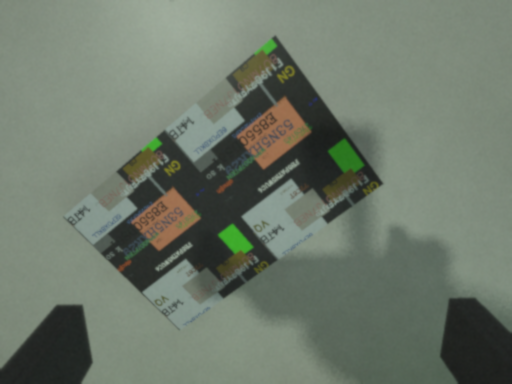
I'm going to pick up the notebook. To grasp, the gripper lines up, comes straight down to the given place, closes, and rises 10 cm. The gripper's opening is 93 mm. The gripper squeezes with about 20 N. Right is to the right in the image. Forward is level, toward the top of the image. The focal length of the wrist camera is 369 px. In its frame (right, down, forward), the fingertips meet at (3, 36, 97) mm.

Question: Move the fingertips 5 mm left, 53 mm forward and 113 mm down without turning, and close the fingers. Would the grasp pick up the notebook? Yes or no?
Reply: No
